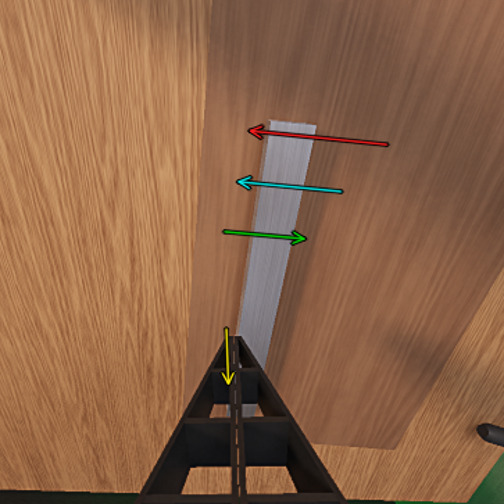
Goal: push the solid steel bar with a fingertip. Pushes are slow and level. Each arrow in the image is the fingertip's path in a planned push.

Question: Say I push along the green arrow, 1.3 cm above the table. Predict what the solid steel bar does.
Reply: It slides, and turns clockwise by about 20° (seen from above).

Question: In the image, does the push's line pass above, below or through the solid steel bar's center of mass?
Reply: Above it

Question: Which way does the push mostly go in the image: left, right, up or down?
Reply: right
